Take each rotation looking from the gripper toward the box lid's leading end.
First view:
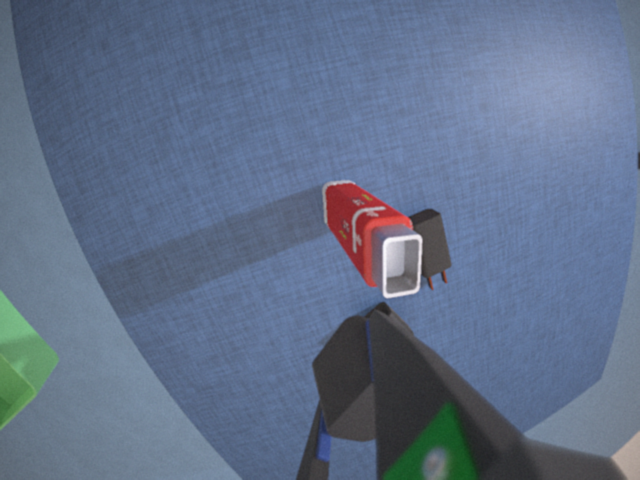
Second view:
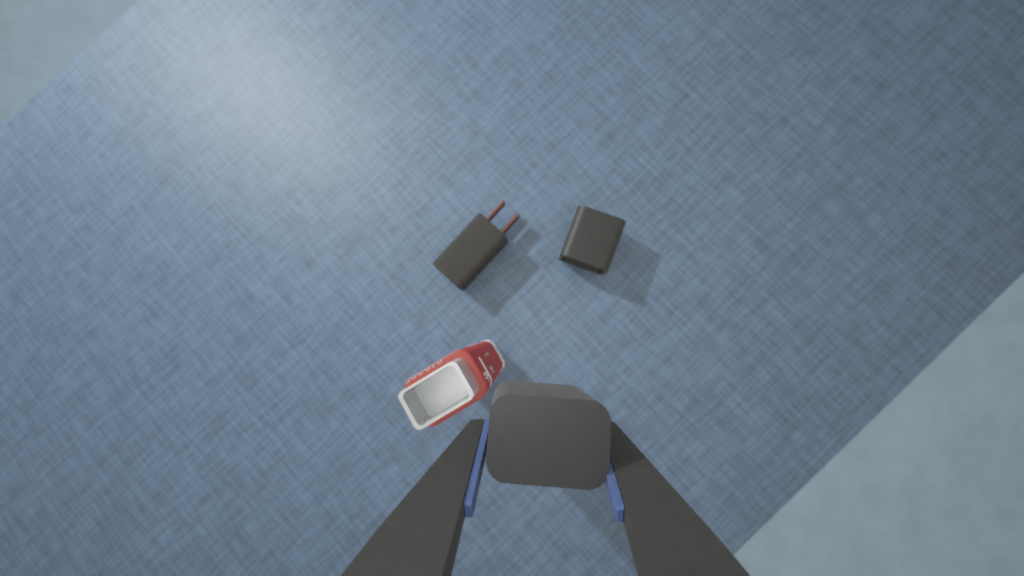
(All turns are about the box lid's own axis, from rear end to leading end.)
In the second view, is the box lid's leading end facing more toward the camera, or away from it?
away
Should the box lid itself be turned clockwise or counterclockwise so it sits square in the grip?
counterclockwise
